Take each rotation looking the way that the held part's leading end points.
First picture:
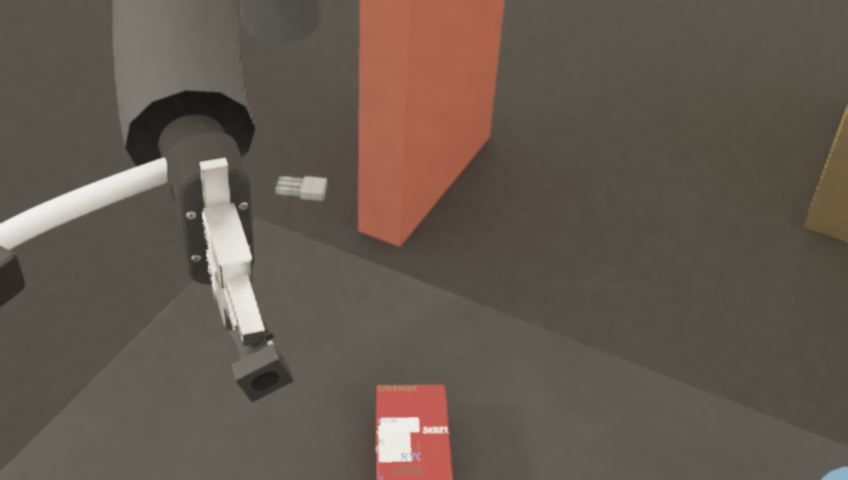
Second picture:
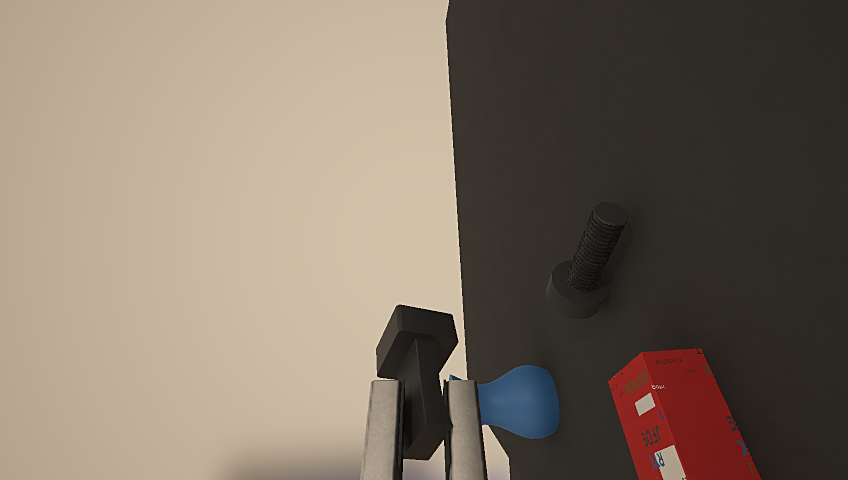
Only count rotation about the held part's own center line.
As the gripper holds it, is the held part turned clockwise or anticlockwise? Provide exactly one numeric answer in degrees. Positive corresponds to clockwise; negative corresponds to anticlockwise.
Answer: 21
